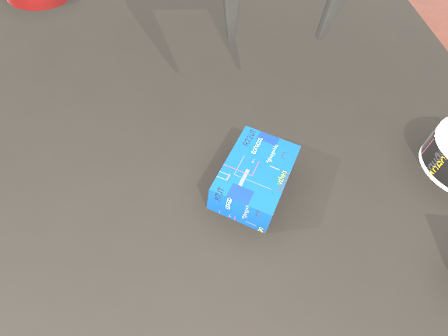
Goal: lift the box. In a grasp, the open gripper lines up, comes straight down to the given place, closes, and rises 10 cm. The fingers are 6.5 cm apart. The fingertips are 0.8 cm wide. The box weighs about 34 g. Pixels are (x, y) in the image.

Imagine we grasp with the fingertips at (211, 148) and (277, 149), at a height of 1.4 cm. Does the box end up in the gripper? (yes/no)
no
